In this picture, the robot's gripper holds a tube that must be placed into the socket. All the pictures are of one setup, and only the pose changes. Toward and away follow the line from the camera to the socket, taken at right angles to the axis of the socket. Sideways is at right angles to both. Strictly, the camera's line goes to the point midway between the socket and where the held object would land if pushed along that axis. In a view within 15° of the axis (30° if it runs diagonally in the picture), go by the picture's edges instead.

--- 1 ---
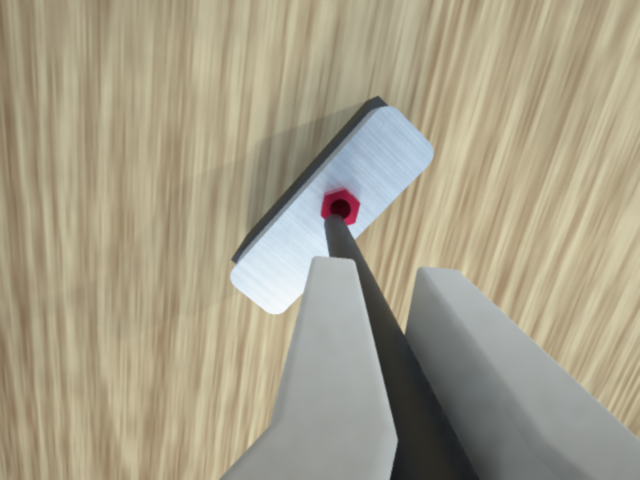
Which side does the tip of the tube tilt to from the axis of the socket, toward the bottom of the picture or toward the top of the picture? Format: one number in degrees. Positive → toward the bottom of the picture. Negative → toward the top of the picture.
5.4

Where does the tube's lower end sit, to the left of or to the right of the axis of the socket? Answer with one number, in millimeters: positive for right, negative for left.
-3

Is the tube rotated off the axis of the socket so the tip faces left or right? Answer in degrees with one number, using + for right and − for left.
-1.2

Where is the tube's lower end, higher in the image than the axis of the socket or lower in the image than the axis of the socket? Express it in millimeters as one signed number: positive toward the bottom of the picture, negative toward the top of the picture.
4

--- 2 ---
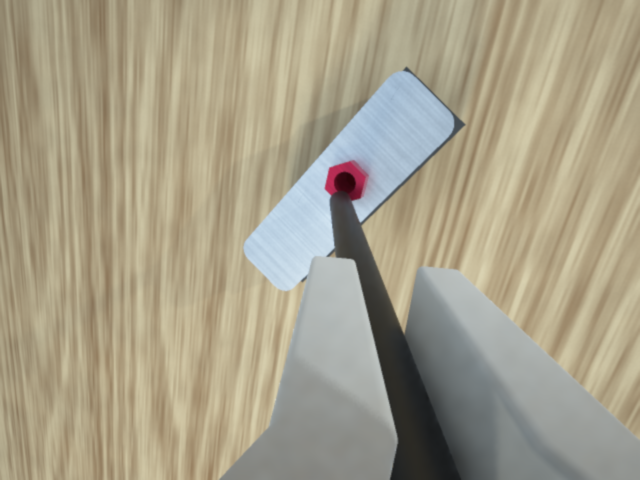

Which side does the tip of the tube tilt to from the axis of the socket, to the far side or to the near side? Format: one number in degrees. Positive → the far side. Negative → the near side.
13.3

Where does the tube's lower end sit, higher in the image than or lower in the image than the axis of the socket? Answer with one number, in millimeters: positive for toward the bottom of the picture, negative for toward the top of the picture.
5

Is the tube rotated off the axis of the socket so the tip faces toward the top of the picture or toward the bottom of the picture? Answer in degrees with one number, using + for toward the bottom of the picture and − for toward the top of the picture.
-10.6

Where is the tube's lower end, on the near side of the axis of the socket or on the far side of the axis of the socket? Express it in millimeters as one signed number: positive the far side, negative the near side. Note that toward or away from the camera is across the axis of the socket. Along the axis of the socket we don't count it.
5

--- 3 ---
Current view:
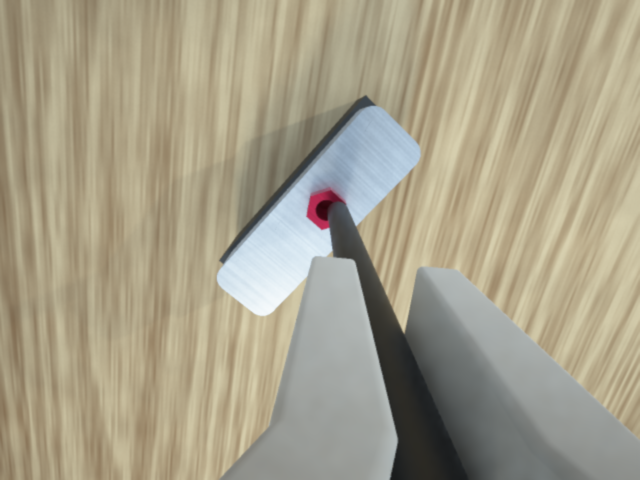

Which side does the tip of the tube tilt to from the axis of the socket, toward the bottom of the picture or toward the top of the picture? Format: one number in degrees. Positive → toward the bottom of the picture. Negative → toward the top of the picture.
2.6

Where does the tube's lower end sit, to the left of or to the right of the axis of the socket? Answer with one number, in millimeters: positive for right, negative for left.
4

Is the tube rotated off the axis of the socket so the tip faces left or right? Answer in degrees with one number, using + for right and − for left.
-0.5

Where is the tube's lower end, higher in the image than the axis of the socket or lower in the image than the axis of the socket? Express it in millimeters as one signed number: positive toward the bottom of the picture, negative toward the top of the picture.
0
